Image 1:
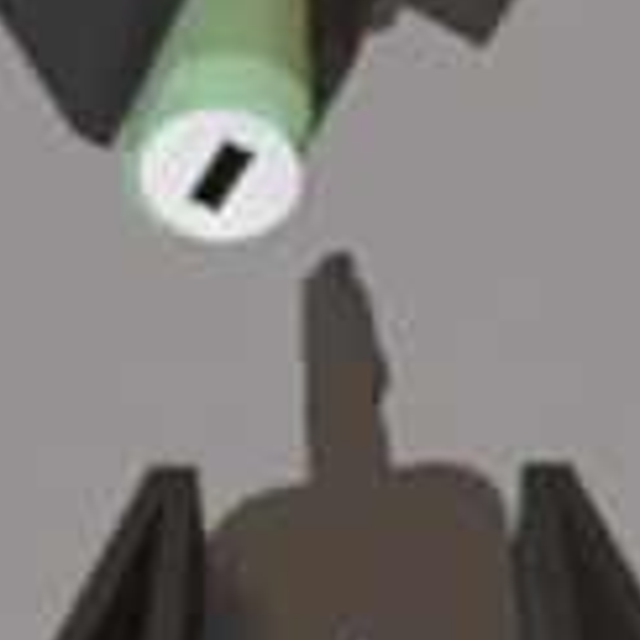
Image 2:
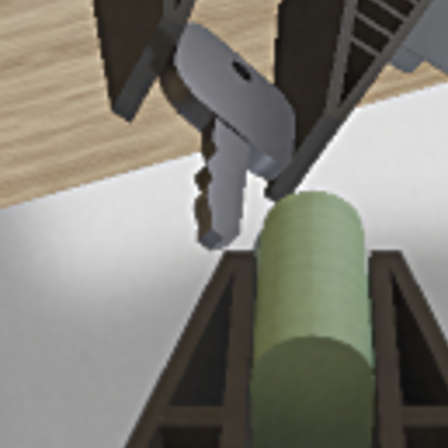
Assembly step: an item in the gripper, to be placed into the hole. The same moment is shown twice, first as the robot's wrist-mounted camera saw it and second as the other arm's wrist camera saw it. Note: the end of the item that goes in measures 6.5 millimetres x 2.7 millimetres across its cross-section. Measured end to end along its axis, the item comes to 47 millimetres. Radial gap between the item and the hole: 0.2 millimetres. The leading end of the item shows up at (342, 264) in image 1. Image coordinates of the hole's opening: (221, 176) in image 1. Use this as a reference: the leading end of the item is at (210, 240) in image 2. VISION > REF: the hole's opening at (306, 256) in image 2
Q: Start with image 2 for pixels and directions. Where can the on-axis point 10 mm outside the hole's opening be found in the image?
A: (306, 209)
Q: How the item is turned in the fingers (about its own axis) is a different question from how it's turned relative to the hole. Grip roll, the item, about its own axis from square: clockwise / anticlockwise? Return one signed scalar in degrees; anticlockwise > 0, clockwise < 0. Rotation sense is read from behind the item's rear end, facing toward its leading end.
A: +11.3
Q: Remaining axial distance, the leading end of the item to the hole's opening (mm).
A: 3.7 mm
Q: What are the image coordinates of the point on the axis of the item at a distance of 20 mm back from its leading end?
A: (222, 154)
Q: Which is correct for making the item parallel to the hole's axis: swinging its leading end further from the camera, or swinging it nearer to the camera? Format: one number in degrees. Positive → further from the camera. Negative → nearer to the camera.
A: -0.4
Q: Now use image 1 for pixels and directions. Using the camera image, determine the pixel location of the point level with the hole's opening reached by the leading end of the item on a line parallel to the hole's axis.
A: (340, 234)
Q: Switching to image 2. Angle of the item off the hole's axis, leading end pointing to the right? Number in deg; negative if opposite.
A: -0.5
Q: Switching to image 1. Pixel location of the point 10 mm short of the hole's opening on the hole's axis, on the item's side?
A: (220, 260)
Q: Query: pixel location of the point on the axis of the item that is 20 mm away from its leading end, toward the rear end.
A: (352, 443)
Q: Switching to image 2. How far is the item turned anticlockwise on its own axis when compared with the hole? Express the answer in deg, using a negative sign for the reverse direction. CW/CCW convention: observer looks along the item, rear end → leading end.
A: -46.6
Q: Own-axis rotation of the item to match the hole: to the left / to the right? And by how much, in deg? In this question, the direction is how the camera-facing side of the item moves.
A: 46.6 deg right
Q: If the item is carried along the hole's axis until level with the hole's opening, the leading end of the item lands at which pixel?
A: (207, 258)
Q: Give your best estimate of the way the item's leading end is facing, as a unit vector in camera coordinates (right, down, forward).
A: [-0.01, 0.65, -0.76]
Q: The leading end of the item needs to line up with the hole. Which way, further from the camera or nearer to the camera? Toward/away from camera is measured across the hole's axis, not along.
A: nearer
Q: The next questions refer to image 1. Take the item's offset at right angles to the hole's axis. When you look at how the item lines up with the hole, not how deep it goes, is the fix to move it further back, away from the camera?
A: No
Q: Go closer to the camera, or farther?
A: Closer.
